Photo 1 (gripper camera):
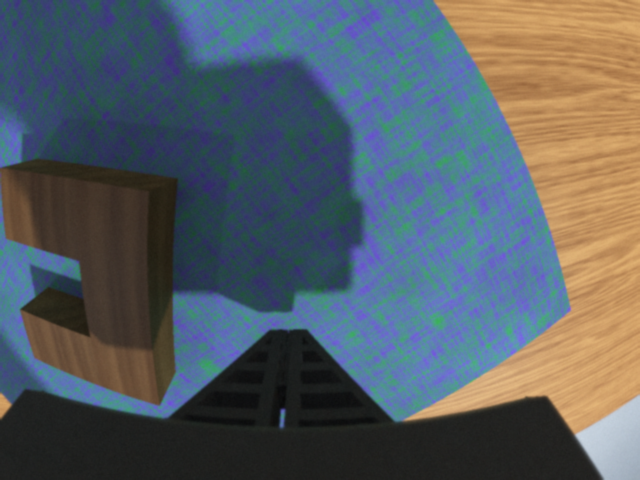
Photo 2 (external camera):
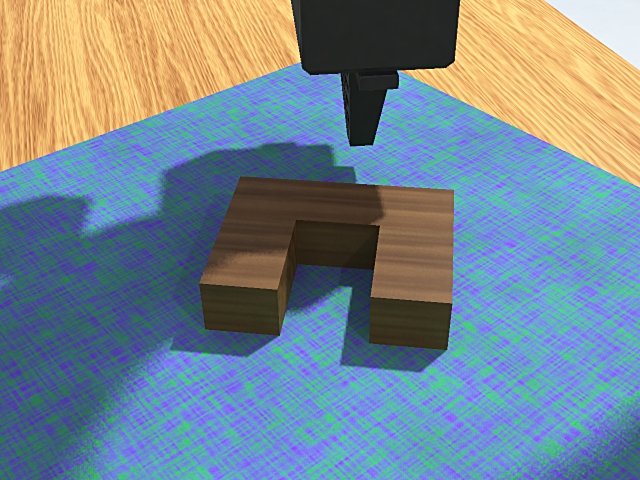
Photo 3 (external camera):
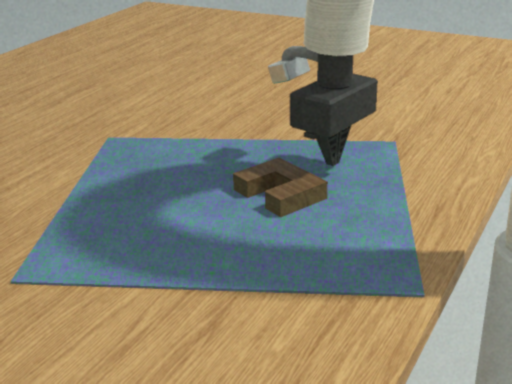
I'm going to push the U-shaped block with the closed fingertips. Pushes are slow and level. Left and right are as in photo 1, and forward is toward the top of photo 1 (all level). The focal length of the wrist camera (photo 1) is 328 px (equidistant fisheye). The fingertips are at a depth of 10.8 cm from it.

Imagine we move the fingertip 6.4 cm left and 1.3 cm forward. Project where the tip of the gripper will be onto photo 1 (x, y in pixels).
(116, 301)

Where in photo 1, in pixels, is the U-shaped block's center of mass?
(93, 286)

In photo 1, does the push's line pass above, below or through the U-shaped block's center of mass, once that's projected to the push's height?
Through it

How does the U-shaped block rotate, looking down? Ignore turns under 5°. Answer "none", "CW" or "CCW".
none
